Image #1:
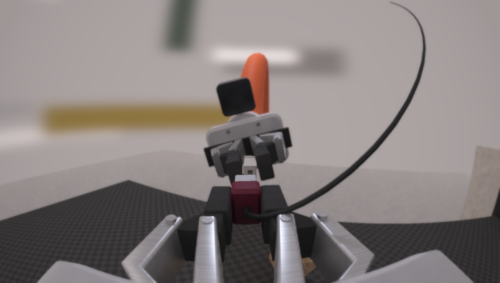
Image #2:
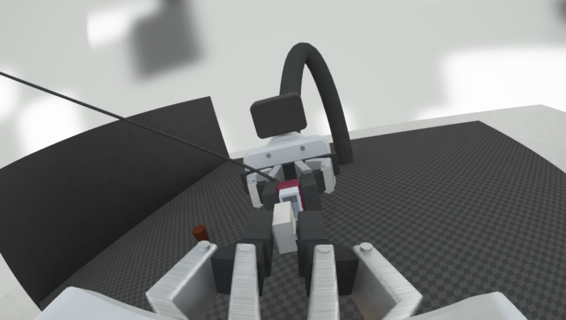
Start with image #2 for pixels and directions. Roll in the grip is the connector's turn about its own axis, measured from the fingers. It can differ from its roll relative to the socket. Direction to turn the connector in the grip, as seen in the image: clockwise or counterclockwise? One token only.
clockwise
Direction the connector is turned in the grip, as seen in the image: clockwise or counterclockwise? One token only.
counterclockwise
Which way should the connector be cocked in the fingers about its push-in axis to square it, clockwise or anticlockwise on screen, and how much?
clockwise, 14°
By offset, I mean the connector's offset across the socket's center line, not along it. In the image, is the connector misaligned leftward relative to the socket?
Yes
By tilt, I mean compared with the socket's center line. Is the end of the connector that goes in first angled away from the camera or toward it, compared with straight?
toward
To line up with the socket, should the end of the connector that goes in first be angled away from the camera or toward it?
away
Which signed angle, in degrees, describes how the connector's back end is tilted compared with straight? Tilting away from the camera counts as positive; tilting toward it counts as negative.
+3°
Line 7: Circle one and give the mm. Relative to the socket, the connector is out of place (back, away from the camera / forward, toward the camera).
Forward, toward the camera, 2 mm
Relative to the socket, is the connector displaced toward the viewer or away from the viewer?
Toward the viewer
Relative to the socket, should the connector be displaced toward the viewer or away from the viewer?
Away from the viewer
